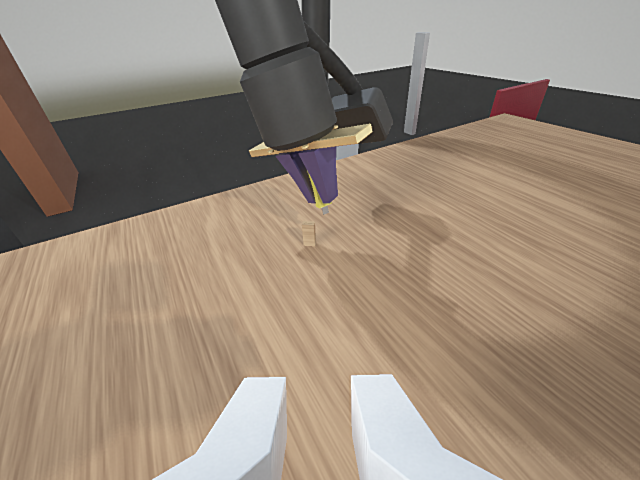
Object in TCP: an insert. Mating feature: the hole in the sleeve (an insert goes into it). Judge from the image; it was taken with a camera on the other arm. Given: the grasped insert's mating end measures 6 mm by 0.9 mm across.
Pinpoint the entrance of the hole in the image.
(308,223)
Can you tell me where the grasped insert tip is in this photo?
(326,213)
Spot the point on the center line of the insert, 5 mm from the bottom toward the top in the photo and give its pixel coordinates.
(324,208)
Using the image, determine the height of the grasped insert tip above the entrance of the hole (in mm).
11 mm
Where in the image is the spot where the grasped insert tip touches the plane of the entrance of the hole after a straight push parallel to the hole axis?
(326,224)
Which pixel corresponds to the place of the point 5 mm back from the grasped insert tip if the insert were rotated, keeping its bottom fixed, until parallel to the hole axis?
(325,208)
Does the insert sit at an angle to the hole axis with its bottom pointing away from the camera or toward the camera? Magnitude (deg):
Hard to tell from this view: somewhere between 24° toward and 17° away. A closer look or another angle would help.
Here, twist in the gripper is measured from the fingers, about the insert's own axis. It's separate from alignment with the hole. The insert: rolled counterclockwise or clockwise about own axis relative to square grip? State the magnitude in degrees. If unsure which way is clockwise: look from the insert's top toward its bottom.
Can't tell exactly from this view: probably between 71° clockwise and 10° clockwise. A closer look or another angle would help.
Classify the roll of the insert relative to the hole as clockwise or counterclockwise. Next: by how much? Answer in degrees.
Hard to tell from this view: somewhere between 8° clockwise and 53° counterclockwise. I'd look again from closer, or from another side.
